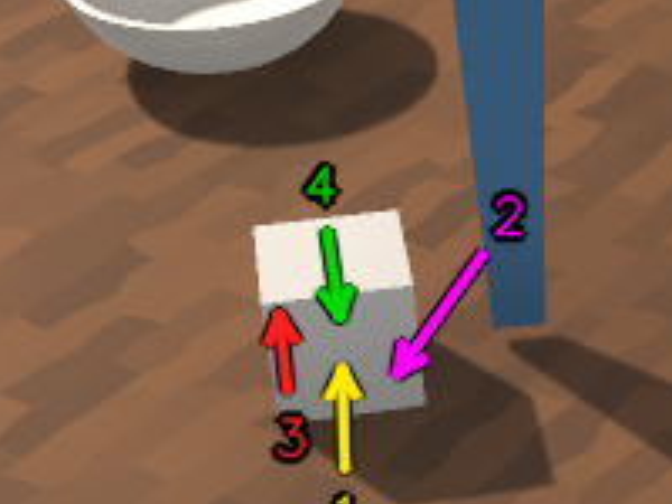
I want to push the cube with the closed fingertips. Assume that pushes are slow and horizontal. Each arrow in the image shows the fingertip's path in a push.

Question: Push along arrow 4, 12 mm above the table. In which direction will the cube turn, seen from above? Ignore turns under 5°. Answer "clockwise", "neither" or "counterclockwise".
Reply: neither

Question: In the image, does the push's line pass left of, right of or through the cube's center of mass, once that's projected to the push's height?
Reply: Through it

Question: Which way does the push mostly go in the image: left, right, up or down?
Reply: down

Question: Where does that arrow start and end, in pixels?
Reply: From (327, 231) to (339, 317)
